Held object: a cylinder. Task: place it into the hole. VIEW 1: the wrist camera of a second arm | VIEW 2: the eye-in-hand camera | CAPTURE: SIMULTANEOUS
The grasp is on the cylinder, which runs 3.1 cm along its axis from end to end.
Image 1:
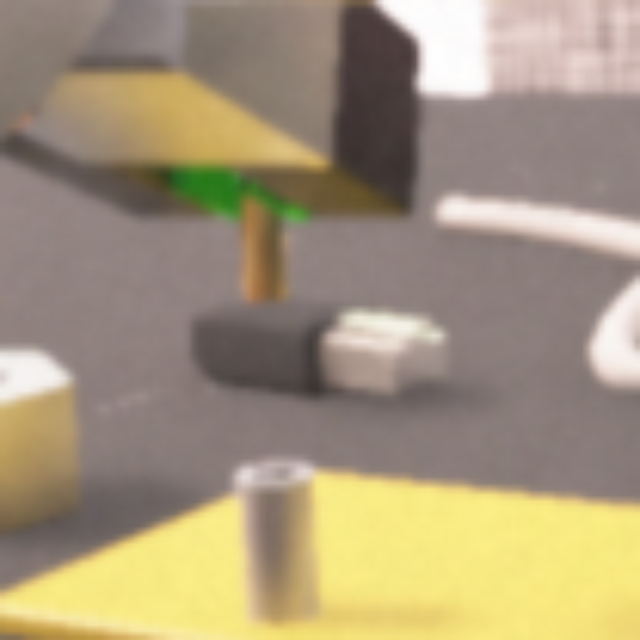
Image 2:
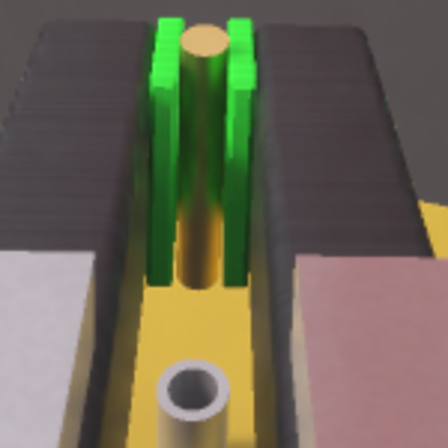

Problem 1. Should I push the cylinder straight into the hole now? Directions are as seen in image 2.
Yes. It's lined up and straight, so slide it straight in.
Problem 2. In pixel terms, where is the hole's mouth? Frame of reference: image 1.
(275, 473)
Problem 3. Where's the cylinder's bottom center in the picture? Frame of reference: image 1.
(266, 298)
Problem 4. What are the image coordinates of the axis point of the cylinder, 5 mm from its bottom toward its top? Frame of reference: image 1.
(263, 251)
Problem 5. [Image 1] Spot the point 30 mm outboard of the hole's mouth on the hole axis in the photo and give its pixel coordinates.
(256, 193)
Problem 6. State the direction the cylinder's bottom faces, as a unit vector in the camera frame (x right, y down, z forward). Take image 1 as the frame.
[0.03, 0.97, 0.23]
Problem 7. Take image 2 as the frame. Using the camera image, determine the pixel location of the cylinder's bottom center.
(198, 273)
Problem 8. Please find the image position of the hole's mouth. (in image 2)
(193, 389)
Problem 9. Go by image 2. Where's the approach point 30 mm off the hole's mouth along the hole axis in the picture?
(196, 197)
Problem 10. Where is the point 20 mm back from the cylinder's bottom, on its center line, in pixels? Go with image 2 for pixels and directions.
(202, 130)
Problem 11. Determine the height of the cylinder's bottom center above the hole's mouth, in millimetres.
18.9 mm
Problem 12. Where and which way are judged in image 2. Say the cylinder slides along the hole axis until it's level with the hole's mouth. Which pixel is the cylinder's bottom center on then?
(195, 389)
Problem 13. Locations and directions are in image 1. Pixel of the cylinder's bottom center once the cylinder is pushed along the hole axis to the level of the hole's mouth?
(278, 473)
